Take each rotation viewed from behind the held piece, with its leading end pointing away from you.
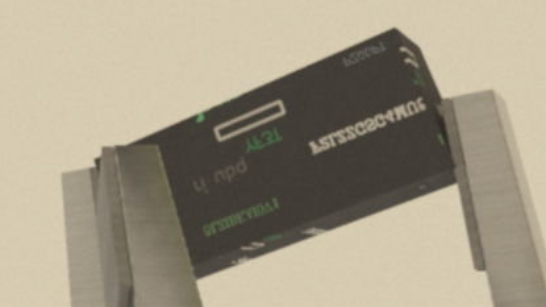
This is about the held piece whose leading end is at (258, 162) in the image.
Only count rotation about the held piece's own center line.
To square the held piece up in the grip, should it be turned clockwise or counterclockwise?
counterclockwise
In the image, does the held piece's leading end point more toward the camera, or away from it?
toward
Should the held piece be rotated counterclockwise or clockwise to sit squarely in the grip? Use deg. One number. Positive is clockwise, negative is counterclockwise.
-12
